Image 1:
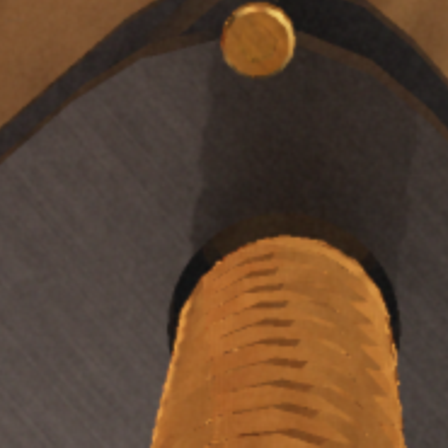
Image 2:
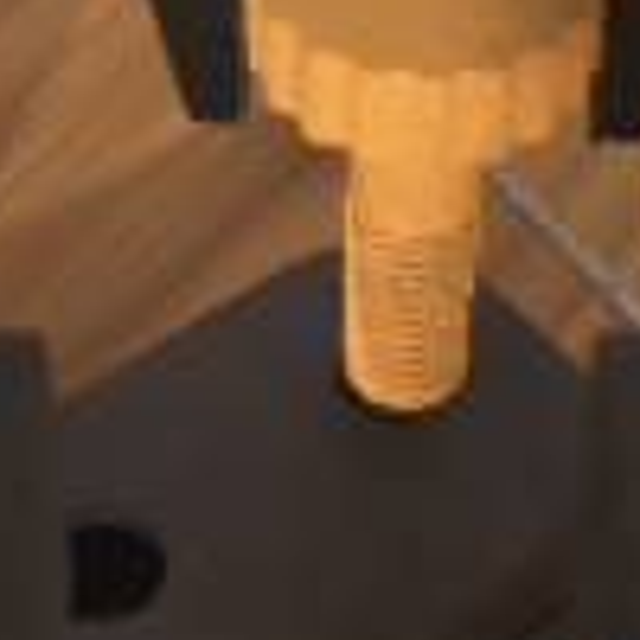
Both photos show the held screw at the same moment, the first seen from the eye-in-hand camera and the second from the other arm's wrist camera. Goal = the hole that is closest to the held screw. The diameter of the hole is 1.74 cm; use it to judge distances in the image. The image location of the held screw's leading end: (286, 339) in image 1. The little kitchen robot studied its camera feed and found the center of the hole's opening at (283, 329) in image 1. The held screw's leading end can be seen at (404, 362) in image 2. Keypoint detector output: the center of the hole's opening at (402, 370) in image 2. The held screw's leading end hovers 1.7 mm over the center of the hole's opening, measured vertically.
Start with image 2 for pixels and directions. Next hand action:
It's lined up and straight, so slide it straight in.
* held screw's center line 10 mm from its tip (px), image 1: (282, 411)
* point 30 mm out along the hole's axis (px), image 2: (409, 213)
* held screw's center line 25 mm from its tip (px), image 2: (411, 232)
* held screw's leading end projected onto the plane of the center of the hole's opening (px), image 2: (404, 369)
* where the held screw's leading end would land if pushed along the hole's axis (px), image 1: (287, 328)
